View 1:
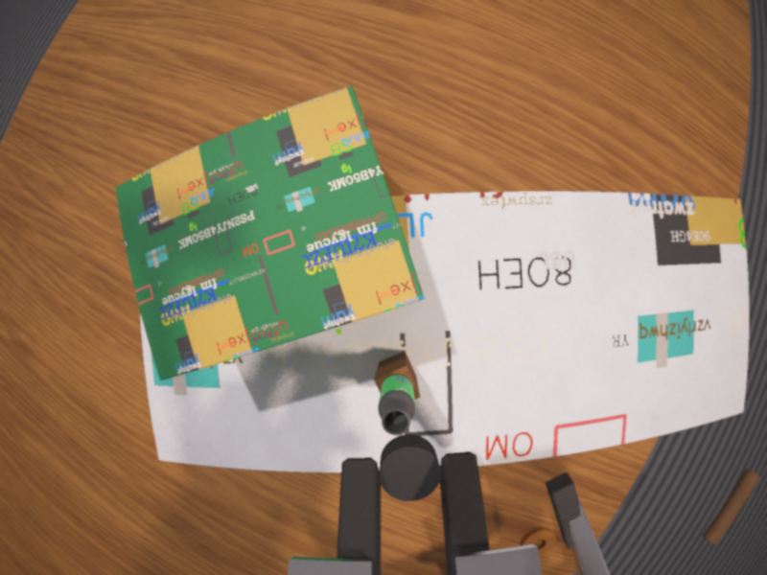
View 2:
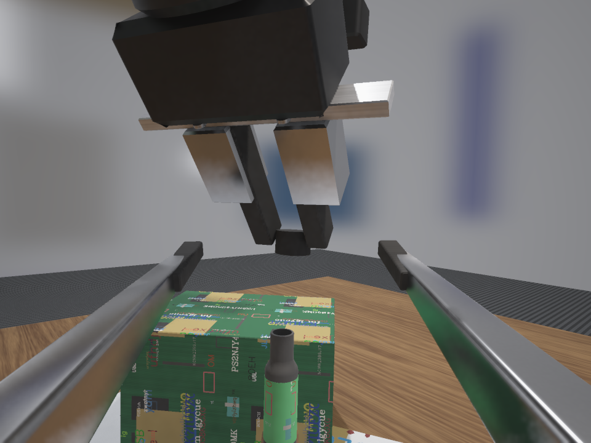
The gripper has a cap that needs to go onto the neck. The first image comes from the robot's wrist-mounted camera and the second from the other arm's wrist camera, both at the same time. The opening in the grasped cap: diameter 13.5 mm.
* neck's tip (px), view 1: (395, 422)
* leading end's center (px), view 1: (408, 459)
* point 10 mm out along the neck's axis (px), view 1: (395, 430)
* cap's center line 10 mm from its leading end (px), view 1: (409, 472)
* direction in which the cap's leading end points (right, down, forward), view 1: [0.02, 0.03, 1.00]
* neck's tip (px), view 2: (282, 332)
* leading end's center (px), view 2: (292, 253)
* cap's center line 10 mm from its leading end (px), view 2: (293, 234)
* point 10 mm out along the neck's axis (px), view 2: (282, 313)
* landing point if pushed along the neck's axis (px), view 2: (290, 333)
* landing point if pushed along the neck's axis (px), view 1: (406, 420)
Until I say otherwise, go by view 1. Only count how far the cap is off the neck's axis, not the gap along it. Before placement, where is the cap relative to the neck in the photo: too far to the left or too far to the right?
It's too far to the right.
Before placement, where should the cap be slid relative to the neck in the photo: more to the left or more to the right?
It should be slid more to the left.
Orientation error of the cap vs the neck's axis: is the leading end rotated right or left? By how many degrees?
left, 1.2°
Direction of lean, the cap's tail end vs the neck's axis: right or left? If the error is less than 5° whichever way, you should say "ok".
ok
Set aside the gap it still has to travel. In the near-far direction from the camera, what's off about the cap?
It's too near the camera.
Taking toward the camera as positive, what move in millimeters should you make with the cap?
-0.7 mm
